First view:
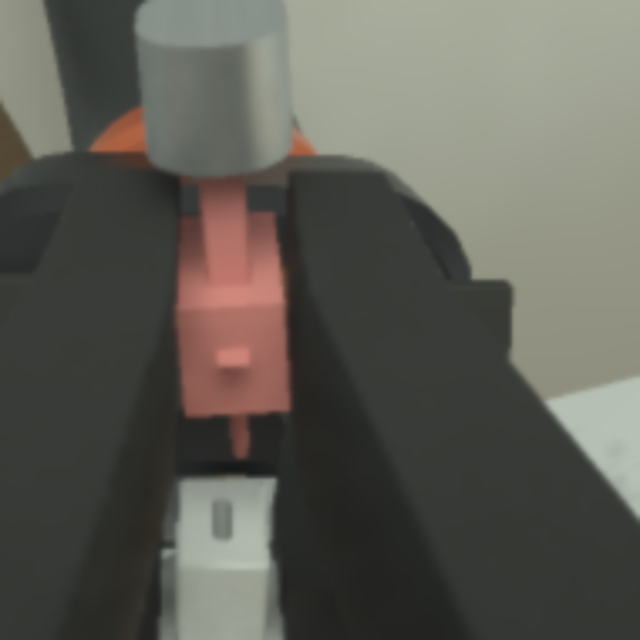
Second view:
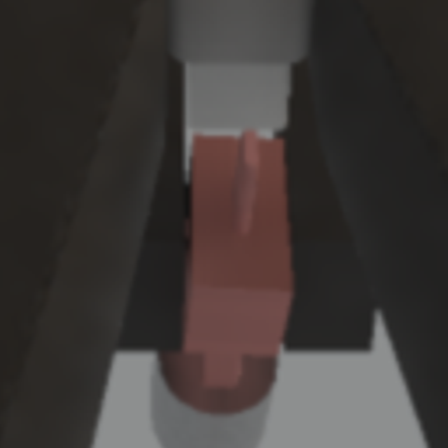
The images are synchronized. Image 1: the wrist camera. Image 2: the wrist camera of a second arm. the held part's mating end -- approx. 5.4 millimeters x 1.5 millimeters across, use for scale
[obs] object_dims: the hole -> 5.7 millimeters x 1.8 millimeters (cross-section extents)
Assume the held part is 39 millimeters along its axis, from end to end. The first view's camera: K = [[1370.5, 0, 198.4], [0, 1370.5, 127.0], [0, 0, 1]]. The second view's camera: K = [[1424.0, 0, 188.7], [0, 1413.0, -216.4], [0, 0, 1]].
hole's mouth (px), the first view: [222, 519]
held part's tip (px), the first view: [240, 443]
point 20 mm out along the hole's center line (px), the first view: [227, 321]
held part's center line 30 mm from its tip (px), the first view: [218, 125]
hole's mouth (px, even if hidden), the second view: [234, 76]
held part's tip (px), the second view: [251, 145]
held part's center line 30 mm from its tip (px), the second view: [216, 345]
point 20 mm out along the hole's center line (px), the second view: [230, 225]
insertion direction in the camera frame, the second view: [0.00, -0.80, -0.60]
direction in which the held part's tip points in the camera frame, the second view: [0.08, -0.80, -0.59]
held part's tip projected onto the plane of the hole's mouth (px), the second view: [253, 91]
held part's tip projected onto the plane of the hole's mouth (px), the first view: [238, 507]
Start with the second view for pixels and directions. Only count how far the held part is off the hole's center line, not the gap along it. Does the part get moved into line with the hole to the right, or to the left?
left
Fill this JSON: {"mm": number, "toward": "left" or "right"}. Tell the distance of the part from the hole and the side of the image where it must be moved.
{"mm": 1.6, "toward": "left"}
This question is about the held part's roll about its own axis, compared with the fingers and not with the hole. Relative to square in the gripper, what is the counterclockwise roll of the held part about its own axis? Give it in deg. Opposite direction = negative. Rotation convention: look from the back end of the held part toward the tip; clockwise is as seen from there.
0
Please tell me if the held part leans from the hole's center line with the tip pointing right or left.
right
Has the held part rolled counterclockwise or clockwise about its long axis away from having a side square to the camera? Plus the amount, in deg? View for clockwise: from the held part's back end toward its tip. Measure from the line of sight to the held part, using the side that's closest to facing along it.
clockwise, 10 degrees
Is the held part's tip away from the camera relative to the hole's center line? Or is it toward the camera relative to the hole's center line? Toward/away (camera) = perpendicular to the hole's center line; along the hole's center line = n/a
toward
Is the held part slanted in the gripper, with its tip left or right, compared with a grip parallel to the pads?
right
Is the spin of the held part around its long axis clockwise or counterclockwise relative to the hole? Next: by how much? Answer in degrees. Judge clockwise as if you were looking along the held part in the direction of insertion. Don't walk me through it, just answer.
0 degrees
